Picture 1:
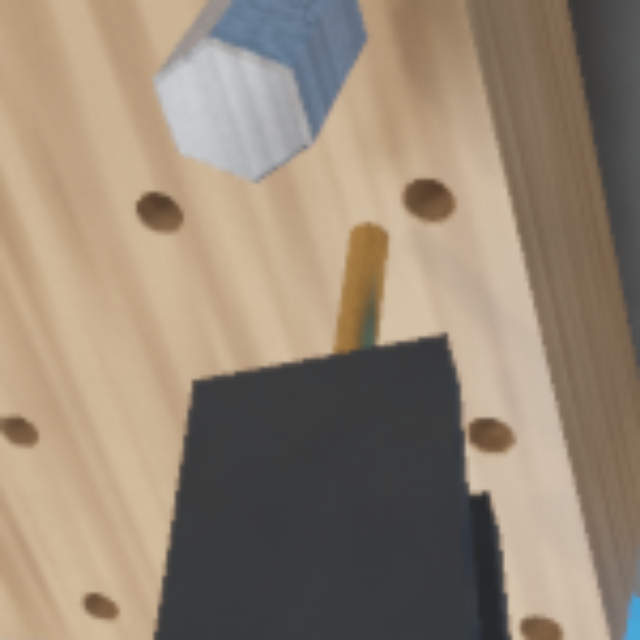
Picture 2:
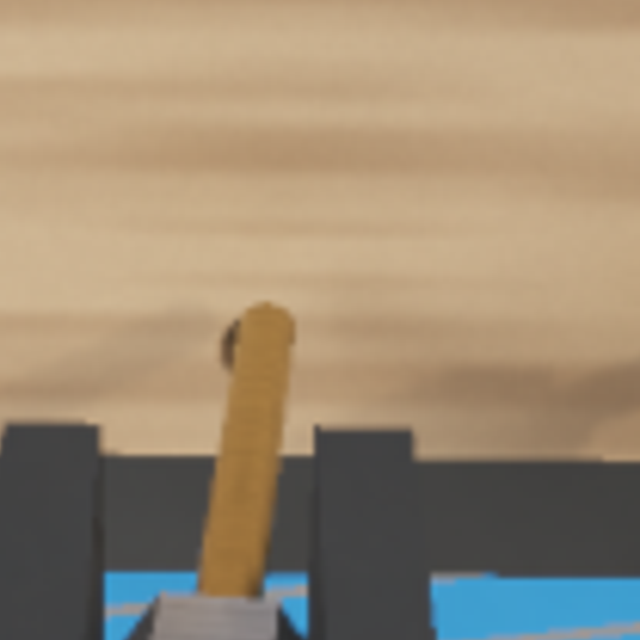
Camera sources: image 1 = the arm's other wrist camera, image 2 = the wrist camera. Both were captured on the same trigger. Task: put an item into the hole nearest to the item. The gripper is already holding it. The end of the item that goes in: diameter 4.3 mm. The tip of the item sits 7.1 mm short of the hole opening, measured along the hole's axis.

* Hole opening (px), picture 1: [428, 201]
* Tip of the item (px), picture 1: [369, 238]
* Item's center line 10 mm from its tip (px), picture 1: [361, 303]
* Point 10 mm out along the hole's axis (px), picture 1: [407, 257]
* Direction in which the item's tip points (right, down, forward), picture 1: [0.09, -0.60, 0.80]
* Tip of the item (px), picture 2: [267, 327]
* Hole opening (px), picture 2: [257, 350]
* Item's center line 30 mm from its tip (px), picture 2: [232, 571]
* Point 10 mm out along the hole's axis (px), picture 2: [259, 402]
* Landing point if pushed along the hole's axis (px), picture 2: [265, 293]
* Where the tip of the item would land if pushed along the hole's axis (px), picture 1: [385, 199]

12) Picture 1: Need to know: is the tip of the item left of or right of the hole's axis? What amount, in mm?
Left, 4.5 mm

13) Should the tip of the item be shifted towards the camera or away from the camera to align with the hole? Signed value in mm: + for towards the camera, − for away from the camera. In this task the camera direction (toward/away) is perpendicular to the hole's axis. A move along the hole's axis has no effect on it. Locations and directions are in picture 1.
2.0
